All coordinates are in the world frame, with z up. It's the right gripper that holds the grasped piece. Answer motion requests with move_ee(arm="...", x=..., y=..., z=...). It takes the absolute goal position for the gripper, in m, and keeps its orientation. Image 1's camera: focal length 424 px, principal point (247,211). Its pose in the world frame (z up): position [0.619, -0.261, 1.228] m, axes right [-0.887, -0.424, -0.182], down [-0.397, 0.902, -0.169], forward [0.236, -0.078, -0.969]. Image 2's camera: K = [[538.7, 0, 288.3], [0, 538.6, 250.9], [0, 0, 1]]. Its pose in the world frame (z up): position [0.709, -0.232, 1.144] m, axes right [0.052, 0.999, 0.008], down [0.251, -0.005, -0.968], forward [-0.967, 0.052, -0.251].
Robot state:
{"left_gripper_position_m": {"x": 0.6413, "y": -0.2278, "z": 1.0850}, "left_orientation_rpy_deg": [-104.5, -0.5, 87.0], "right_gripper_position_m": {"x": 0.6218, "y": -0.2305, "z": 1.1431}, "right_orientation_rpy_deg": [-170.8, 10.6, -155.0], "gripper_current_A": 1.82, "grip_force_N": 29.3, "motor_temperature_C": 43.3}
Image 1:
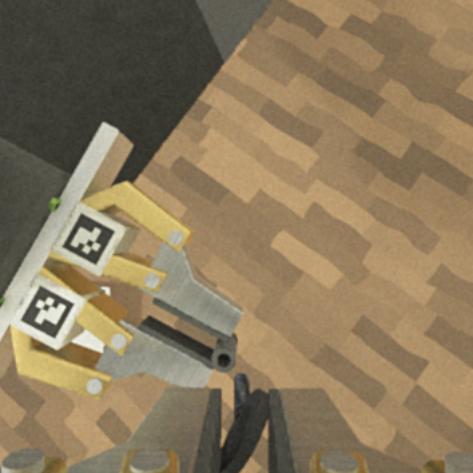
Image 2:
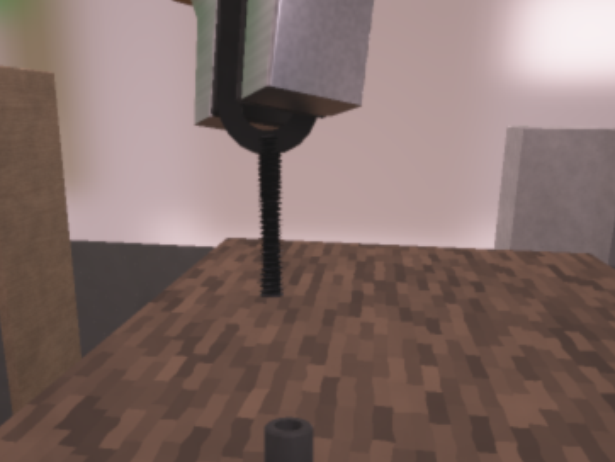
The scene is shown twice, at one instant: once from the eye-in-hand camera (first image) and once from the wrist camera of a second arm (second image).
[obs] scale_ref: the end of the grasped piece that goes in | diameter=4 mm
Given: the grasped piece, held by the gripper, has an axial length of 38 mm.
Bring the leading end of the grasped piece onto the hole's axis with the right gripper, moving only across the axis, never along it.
move_ee(arm="right", x=0.6267, y=-0.2281, z=1.1441)
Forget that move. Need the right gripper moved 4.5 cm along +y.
move_ee(arm="right", x=0.6218, y=-0.1855, z=1.1431)
